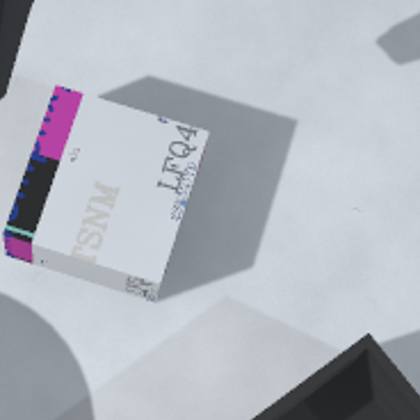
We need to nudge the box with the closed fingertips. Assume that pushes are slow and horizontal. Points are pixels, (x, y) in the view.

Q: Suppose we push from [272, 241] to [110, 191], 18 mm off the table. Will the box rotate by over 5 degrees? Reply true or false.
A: false
